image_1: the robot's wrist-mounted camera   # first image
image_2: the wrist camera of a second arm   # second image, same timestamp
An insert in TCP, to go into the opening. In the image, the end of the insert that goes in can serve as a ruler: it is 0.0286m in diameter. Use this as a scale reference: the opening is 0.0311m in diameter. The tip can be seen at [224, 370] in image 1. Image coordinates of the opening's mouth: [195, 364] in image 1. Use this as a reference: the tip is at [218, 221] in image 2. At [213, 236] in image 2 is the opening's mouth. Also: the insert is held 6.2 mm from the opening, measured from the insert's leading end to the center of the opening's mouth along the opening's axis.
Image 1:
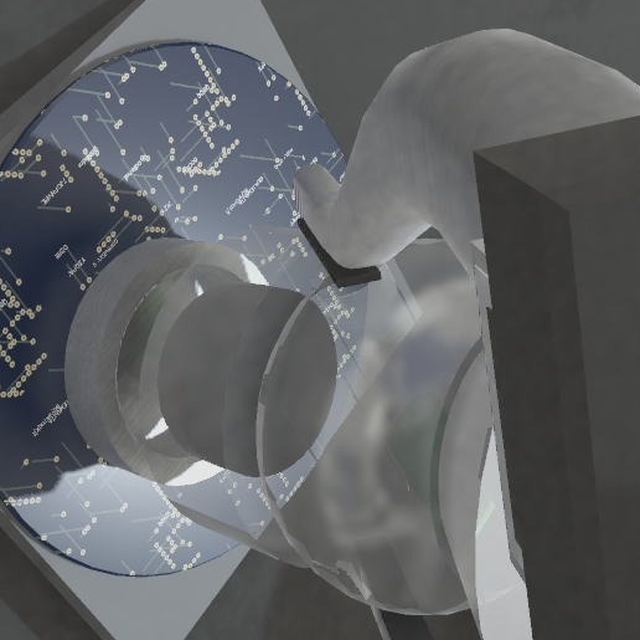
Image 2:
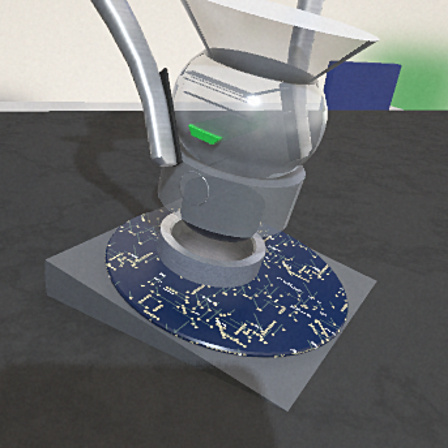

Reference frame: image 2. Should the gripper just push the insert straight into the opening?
Yes. It's lined up and straight, so guide it straight in.
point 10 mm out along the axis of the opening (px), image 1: [238, 376]
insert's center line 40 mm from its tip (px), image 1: [436, 426]
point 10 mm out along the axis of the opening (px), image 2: [220, 211]
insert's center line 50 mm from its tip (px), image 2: [259, 72]
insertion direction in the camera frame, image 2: [-0.21, 0.76, 0.61]
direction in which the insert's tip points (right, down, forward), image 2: [-0.21, 0.76, 0.61]
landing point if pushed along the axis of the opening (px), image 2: [214, 236]
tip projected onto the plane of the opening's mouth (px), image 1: [197, 363]
